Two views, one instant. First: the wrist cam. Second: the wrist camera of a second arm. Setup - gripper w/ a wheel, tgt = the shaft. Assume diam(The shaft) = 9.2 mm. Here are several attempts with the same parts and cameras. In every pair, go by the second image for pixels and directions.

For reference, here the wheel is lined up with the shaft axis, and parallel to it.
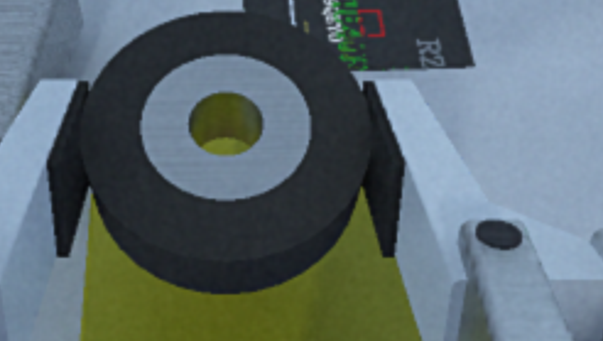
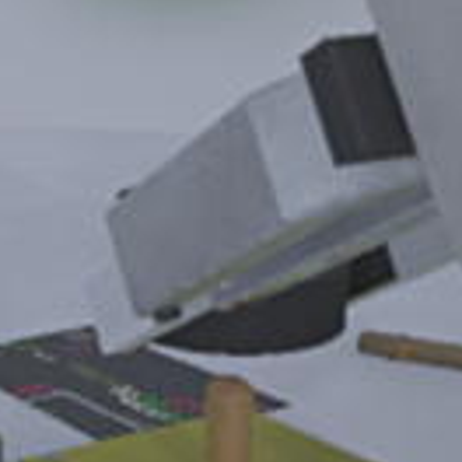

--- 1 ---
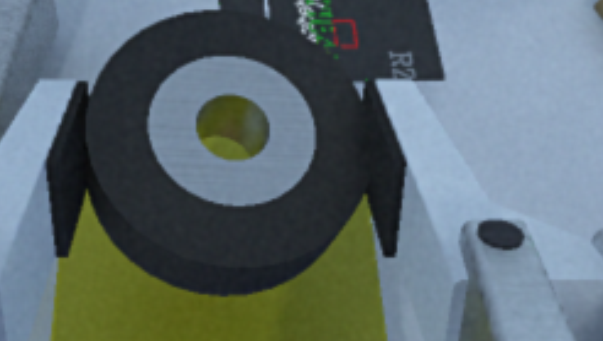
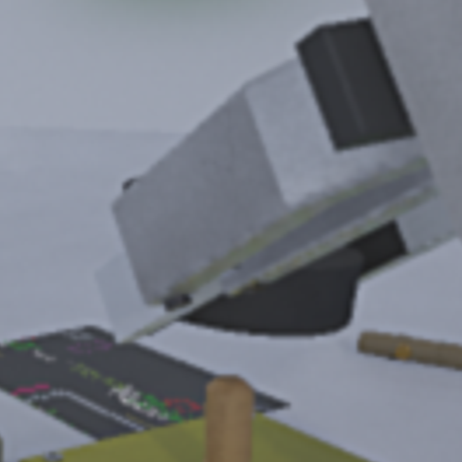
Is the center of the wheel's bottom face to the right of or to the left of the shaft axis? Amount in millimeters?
1.3 mm right
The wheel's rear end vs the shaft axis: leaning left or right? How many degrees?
6 degrees right
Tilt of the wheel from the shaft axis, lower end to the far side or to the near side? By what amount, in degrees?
3 degrees to the near side
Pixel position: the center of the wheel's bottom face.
[239, 309]
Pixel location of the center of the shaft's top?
[230, 378]

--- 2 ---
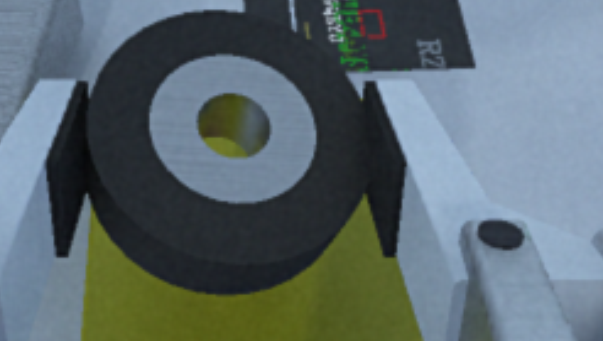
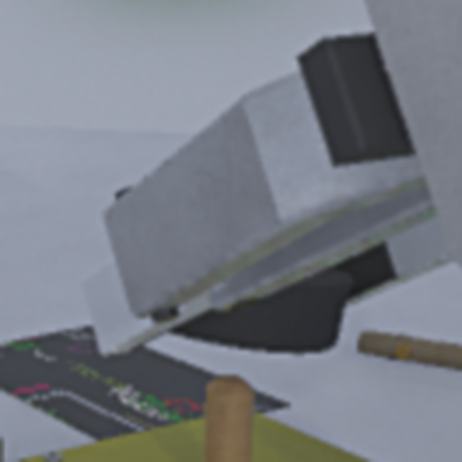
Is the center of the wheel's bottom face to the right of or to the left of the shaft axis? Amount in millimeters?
1.2 mm left
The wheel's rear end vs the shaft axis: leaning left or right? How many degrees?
9 degrees right
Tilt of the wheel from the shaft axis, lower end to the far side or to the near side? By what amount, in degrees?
6 degrees to the near side
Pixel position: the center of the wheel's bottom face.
[225, 326]
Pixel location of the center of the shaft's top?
[230, 378]

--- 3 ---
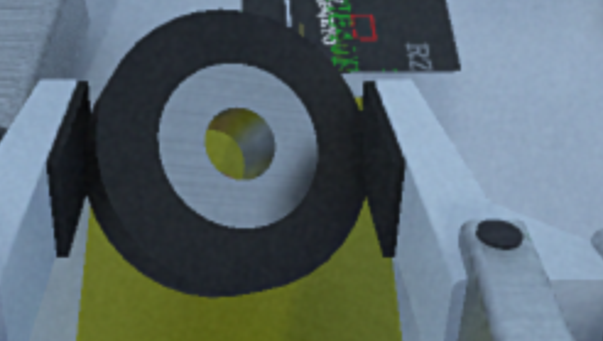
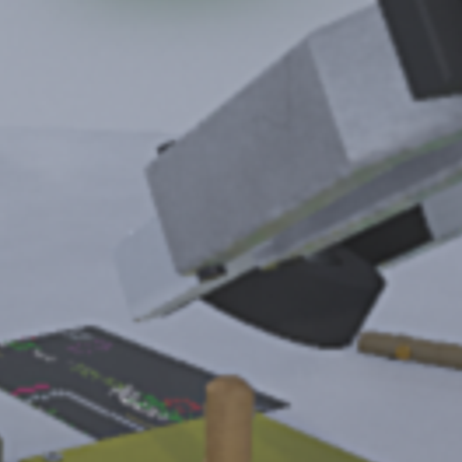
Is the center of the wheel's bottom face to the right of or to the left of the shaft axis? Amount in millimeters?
2.7 mm right
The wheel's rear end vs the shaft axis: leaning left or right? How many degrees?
24 degrees right
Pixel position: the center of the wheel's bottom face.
[247, 296]
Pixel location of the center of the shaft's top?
[230, 378]

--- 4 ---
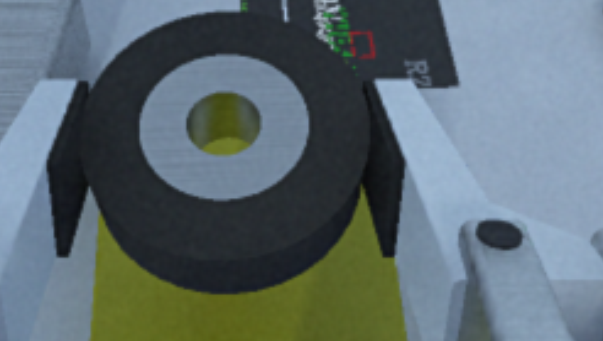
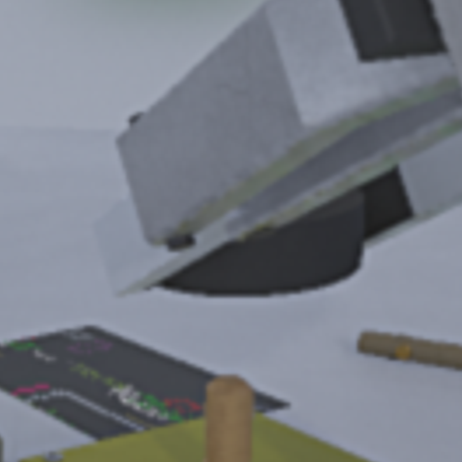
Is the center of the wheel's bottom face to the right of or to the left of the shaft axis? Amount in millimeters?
2.2 mm right
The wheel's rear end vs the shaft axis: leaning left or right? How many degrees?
2 degrees left
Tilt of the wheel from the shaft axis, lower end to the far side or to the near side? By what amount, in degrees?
2 degrees to the far side
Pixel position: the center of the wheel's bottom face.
[246, 267]
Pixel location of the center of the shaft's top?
[230, 378]
